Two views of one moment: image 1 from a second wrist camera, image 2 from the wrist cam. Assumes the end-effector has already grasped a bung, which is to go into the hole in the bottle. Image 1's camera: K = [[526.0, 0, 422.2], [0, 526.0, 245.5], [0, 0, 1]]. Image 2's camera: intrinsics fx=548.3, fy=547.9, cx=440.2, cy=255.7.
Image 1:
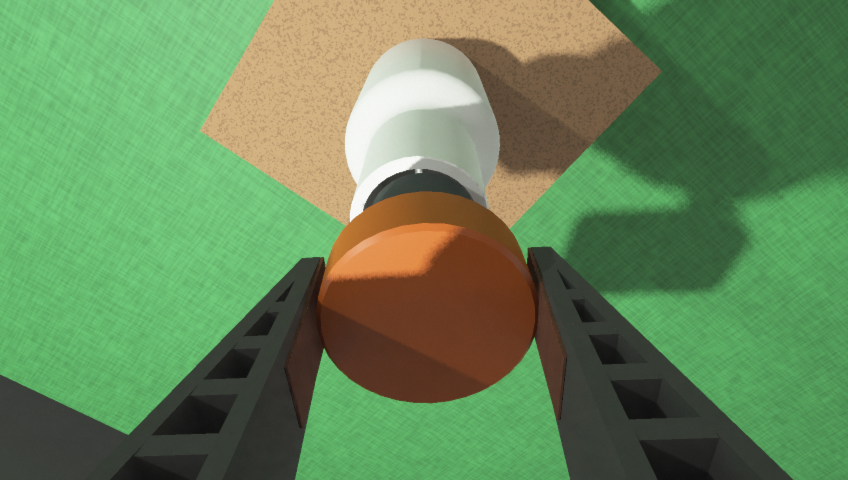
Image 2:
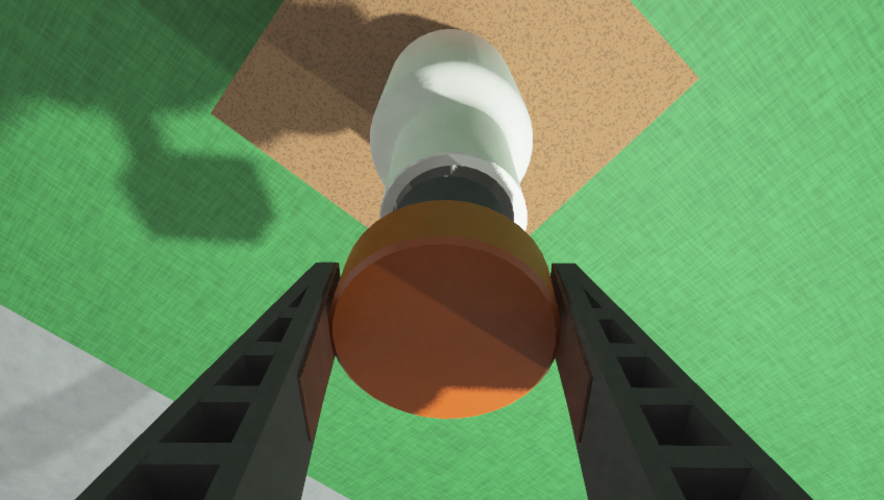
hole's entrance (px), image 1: [420, 223]
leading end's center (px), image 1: [422, 223]
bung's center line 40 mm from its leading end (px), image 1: [427, 316]
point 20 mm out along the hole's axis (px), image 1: [418, 263]
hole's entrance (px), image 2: [453, 223]
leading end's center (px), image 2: [449, 228]
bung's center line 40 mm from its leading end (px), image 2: [443, 330]
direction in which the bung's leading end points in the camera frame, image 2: [0.04, -0.52, 0.85]
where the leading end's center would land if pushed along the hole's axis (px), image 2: [449, 225]
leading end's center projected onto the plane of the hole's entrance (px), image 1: [422, 220]
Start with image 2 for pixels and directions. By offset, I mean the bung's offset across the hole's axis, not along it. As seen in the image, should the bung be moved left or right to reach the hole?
Right
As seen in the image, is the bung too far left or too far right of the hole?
Too far left
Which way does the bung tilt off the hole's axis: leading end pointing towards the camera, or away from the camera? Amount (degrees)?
0°
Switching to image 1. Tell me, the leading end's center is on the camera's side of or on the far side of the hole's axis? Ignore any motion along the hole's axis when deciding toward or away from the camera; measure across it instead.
camera's side
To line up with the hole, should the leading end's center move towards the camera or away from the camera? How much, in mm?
away, 1 mm
